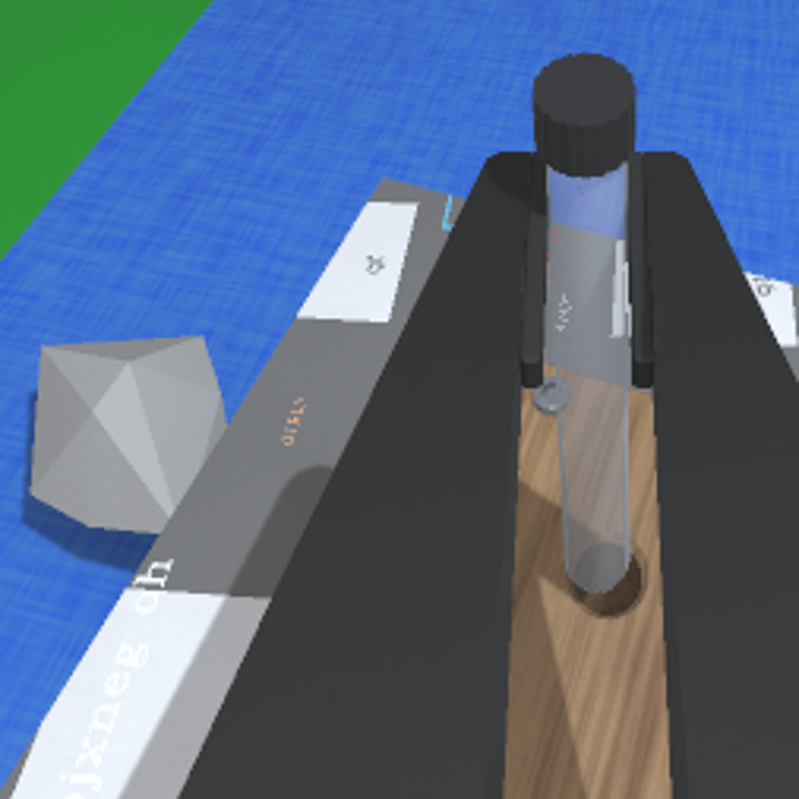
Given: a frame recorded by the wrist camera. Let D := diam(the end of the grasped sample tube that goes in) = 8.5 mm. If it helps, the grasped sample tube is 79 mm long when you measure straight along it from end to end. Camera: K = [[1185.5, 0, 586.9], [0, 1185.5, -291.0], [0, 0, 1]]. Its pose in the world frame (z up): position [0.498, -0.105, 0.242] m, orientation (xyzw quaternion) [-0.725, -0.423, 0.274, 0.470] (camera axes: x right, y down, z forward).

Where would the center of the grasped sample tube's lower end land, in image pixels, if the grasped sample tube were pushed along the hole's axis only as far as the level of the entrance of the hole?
(596, 574)

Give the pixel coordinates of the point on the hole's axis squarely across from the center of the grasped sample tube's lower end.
(607, 559)

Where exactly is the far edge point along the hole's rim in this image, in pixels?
(607, 537)

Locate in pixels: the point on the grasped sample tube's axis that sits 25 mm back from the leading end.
(593, 434)

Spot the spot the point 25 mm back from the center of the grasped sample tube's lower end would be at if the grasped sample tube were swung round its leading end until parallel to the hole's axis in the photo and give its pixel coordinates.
(597, 432)

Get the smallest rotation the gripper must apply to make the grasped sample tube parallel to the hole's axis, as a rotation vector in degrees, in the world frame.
[-1, 0, 0]

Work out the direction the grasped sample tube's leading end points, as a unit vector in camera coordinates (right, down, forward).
[0.02, 0.91, 0.42]

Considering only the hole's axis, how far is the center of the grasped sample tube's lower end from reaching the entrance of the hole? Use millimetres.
2.9 mm

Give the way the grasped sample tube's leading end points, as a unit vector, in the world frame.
[0.00, 0.02, -1.00]

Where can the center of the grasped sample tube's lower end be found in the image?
(596, 560)

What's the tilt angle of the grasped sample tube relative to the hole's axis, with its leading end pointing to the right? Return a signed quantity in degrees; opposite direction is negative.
1

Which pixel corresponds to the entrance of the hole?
(607, 573)

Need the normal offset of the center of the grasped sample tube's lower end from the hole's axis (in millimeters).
1.4 mm
